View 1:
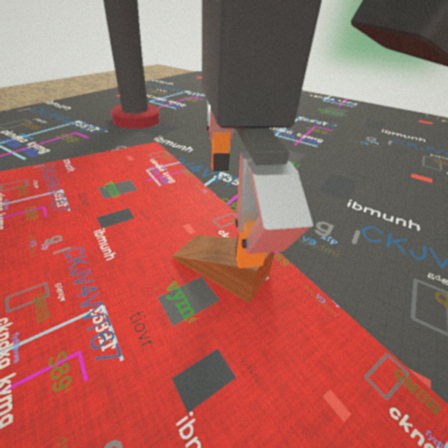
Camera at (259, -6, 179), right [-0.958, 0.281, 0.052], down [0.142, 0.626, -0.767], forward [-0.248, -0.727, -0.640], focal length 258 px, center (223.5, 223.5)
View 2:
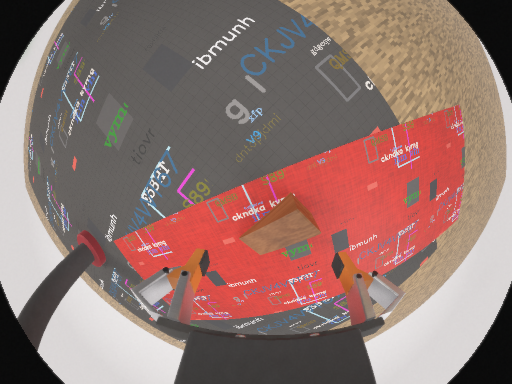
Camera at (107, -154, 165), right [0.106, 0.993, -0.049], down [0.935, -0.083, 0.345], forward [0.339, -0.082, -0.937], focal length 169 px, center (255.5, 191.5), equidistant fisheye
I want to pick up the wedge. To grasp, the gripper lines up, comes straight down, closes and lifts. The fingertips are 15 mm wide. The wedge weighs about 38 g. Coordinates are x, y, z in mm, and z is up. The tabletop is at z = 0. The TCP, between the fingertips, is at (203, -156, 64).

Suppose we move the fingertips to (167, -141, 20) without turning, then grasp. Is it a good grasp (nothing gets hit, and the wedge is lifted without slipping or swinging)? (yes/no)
no
